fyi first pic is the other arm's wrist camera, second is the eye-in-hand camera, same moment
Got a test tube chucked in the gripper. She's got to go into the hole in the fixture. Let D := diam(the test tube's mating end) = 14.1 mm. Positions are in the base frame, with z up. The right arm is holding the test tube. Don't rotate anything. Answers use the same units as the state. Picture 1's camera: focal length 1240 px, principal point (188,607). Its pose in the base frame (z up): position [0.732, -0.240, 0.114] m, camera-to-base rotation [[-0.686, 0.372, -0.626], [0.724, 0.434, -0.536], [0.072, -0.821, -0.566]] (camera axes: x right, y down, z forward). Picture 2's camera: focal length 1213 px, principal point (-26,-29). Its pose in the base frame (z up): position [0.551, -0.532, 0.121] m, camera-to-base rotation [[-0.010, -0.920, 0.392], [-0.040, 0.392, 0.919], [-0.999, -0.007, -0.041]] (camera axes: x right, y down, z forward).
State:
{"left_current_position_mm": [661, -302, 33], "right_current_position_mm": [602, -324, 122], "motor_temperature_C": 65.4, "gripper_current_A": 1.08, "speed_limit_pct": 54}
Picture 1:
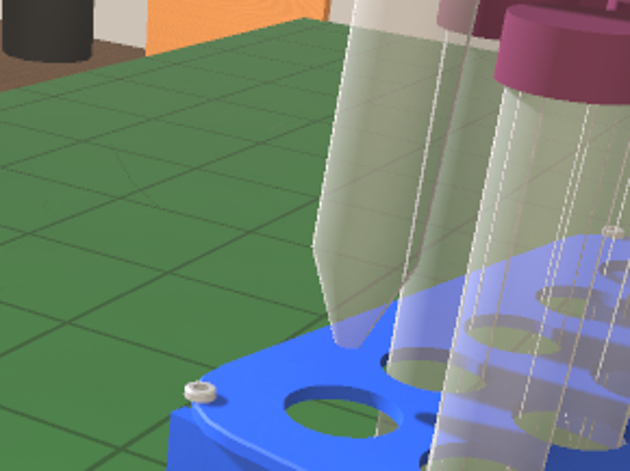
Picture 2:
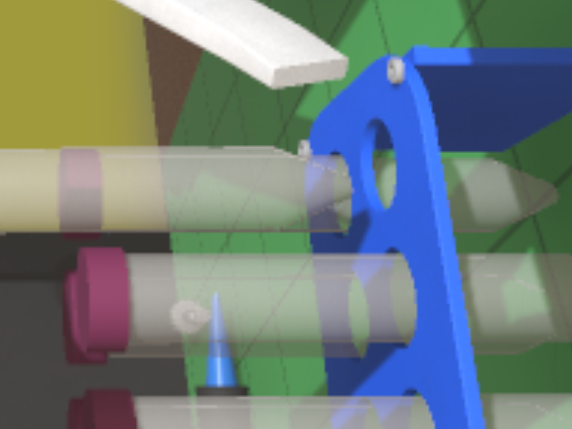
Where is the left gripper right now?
[661, -302, 33]

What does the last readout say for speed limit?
54%
